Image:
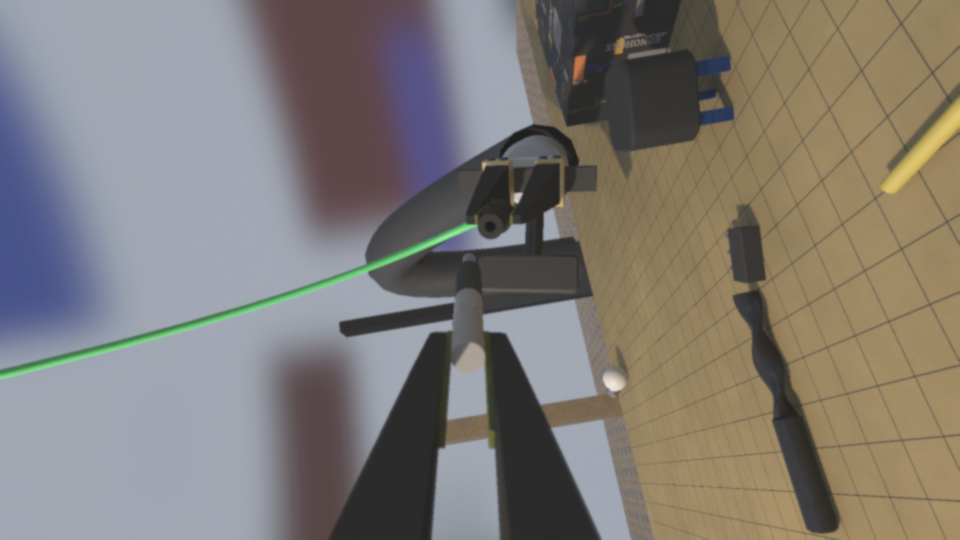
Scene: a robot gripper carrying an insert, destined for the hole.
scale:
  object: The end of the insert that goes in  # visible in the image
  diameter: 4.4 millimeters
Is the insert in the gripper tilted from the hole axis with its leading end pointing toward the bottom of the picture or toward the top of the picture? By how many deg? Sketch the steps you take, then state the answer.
Leading end at (469, 258)
50 mm back along its center line: (468, 318)
If it were straight, that would be at (428, 310)
The difference has a component of 6.3 px toward the bottom of the picture
At about 3.49 px/mm, that's 6.3 / 3.49 = 1.8 mm
Its back end leans asin(1.8 / 50) = 2° that way, so its leading end points toward the top of the picture
Answer: up, 2 degrees
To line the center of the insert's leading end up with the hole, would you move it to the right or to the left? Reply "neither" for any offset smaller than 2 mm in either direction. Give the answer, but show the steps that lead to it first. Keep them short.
Leading end at (469, 258), hole at (490, 226)
Gap along the axis ≈ 27.4 mm
Pushed straight in, it lands at (483, 240)
Its miss has a component of 6.7 px to the left
Scale that way ≈ 2.43 px/mm
Offset = 6.7 / 2.43 = 2.8 mm
Answer: right
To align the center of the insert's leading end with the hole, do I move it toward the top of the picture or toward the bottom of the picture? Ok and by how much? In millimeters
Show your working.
Leading end at (469, 258), hole at (490, 226)
Gap along the axis ≈ 27.4 mm
Pushed straight in, it lands at (483, 240)
Its miss has a component of 13.8 px toward the bottom of the picture
Scale that way ≈ 2.41 px/mm
Offset = 13.8 / 2.41 = 5.7 mm
Answer: up, 5.7 mm
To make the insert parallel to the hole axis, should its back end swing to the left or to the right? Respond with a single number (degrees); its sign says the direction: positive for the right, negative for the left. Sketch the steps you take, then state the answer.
Leading end at (469, 258)
50 mm back along its center line: (468, 318)
If it were straight, that would be at (428, 310)
The difference has a component of 38.5 px to the right
At about 3.66 px/mm, that's 38.5 / 3.66 = 10.5 mm
Its back end leans asin(10.5 / 50) = 12° that way, so its leading end points to the left
Answer: -12
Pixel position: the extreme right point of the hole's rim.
(495, 227)
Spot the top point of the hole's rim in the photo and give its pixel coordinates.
(490, 221)
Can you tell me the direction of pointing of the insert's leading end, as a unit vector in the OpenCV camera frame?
[-0.02, -0.34, 0.94]
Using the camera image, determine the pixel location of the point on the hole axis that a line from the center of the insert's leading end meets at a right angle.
(476, 243)
